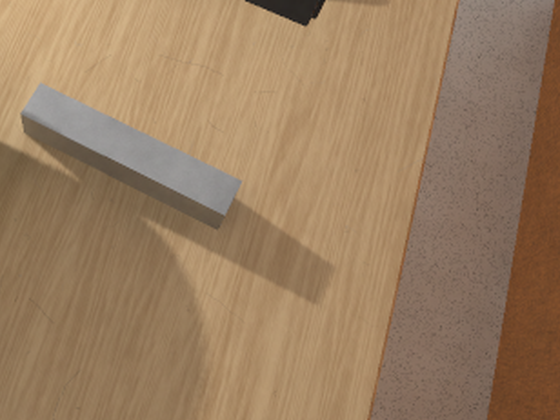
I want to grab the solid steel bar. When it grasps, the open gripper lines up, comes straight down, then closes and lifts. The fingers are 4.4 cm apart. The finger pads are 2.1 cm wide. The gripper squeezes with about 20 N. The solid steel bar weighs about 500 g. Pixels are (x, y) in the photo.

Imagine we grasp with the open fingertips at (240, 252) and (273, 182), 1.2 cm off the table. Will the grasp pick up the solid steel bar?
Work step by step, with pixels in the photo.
Way in: clear.
Between the pads: nothing. They close 0.5 cm to the side of it.
Answer: No
